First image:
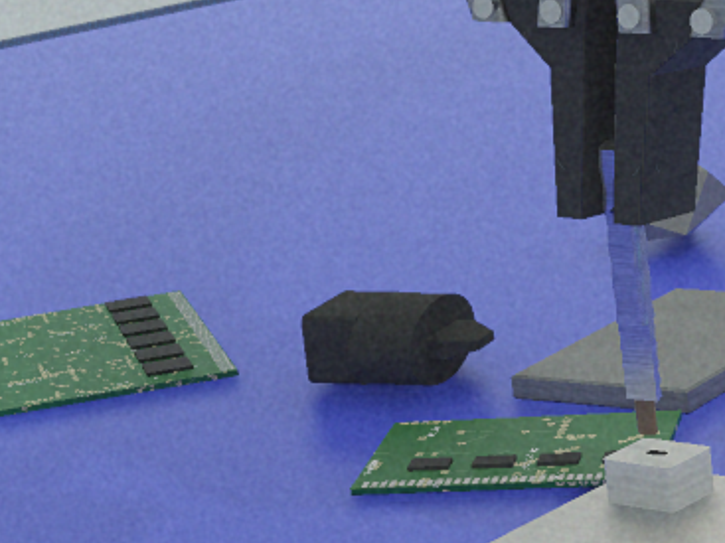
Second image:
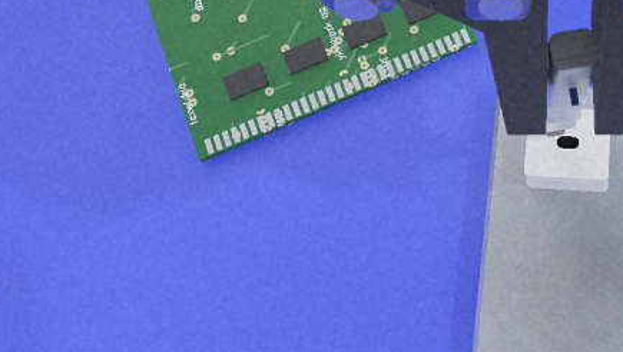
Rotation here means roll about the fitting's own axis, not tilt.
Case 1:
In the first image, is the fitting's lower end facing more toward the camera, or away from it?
away
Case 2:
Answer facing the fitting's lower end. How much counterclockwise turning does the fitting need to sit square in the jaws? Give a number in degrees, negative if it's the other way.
10
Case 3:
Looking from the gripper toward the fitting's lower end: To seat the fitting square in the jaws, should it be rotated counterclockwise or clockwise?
clockwise
